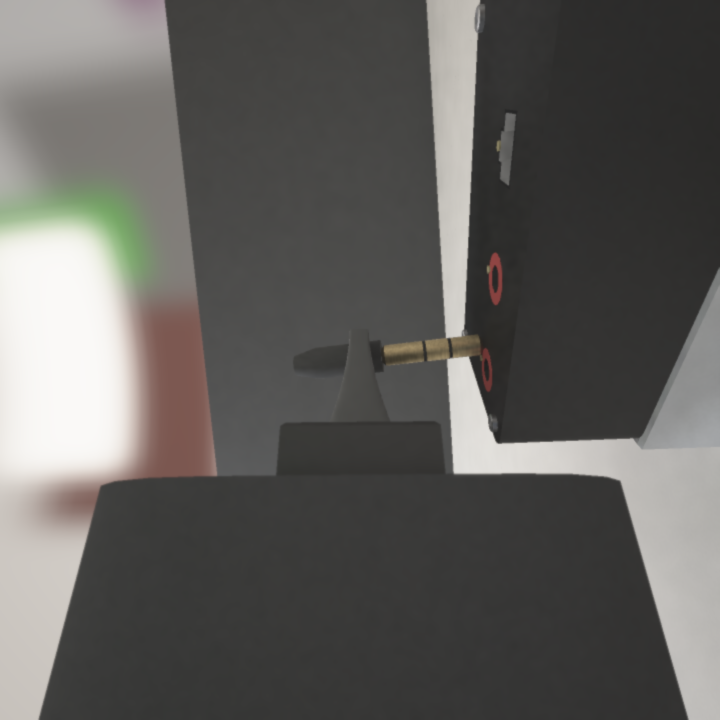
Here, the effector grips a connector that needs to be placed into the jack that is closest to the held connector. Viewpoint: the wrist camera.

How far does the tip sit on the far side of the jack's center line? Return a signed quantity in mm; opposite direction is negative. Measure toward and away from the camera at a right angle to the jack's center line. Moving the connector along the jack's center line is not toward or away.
4
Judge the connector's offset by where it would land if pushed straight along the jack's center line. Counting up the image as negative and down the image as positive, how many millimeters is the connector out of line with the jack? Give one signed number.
-8 mm
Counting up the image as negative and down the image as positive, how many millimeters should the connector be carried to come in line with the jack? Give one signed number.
+8 mm
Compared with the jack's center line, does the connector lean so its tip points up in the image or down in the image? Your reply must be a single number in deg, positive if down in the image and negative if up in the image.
-3
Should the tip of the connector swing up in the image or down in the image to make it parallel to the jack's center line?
down
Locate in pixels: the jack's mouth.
(486, 369)
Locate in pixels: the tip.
(481, 344)
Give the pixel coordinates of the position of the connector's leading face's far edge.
(480, 344)
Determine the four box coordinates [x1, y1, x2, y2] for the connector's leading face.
[479, 337, 483, 351]
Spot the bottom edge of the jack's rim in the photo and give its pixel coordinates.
(487, 381)
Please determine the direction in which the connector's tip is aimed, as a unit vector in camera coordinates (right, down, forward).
[0.99, -0.11, -0.12]
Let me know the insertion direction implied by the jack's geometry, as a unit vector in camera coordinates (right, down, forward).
[0.99, -0.07, -0.12]
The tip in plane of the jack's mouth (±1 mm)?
yes
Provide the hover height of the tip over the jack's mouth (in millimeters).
0
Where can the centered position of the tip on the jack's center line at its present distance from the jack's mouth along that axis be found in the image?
(485, 369)
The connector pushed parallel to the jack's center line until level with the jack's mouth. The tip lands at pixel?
(482, 344)
